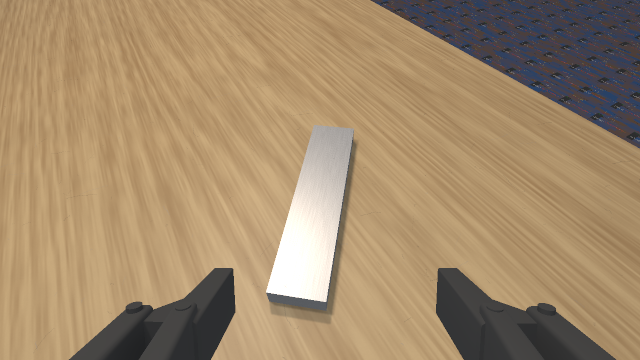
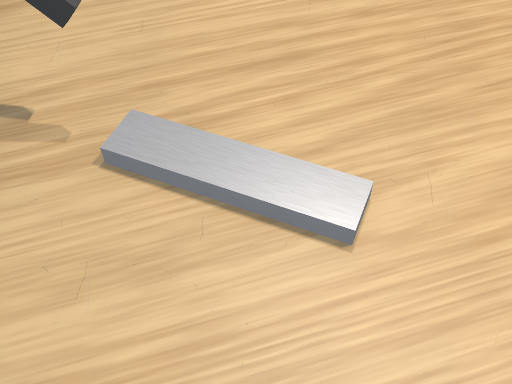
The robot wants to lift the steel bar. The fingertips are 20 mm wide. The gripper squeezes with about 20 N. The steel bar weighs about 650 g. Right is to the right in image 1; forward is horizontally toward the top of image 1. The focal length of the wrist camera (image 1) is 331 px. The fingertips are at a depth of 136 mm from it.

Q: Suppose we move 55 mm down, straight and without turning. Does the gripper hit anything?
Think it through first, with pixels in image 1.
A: Path of the gripper's tip: [334, 291] to [333, 333]
Height above the table: 77 mm to 21 mm
Nothing is in the way.
Answer: No
